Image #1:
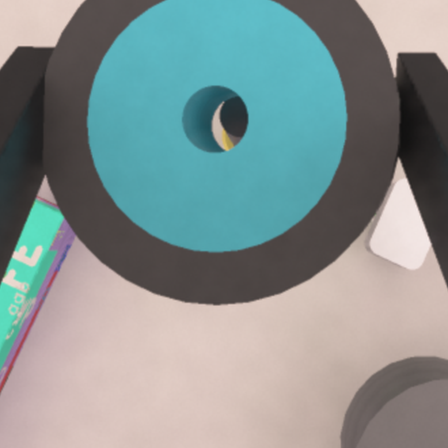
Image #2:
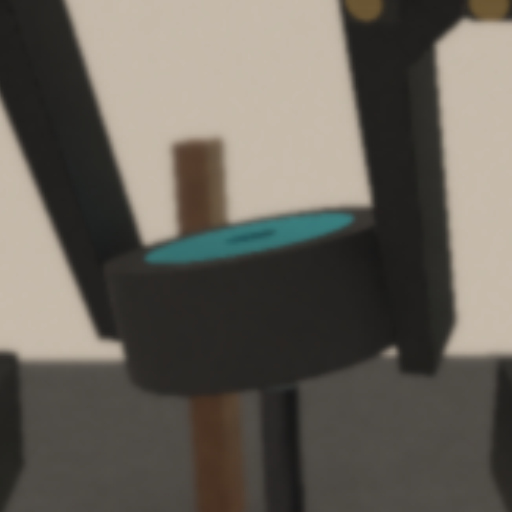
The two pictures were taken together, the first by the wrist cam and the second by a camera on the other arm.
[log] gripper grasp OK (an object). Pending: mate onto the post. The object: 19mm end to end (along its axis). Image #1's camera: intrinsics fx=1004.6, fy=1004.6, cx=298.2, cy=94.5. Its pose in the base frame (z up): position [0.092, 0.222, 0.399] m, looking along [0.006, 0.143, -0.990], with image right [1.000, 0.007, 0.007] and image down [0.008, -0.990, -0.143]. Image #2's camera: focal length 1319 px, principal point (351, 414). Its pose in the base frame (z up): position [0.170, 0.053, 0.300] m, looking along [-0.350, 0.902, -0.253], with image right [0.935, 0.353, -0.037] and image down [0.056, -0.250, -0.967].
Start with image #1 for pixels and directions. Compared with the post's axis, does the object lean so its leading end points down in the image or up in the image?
up

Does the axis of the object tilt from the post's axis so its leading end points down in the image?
no

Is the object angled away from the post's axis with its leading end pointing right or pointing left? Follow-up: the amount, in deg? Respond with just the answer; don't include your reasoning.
right, 7°

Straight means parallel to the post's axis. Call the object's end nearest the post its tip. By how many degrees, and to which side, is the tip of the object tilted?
7° to the right

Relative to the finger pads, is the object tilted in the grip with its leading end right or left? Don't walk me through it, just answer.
right

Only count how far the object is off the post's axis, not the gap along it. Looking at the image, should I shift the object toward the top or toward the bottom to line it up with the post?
Shift it toward the top of the image.

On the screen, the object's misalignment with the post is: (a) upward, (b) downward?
(b) downward
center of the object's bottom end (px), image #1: (241, 125)
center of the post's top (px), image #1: (241, 115)
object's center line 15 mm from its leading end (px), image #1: (220, 120)
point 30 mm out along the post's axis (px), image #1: (229, 84)
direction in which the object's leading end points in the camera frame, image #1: [0.12, 0.07, 0.99]
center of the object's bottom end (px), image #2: (272, 352)
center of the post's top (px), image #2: (278, 386)
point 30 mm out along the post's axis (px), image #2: (268, 197)
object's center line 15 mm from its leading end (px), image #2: (254, 260)
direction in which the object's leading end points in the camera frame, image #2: [0.18, 0.95, 0.27]
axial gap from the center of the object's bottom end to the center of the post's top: 5.9 mm
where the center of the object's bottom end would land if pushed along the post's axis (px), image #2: (274, 389)
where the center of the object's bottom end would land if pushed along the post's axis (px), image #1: (243, 129)

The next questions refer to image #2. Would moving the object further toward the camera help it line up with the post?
No

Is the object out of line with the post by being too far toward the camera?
Yes
